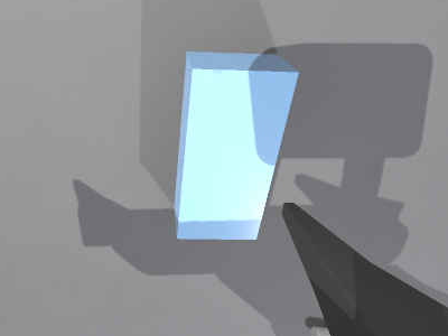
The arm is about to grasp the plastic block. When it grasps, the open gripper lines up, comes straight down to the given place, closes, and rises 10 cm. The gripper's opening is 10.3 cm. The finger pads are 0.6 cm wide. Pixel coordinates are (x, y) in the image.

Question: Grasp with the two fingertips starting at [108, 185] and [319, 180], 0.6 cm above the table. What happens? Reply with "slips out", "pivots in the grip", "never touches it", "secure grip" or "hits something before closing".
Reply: secure grip
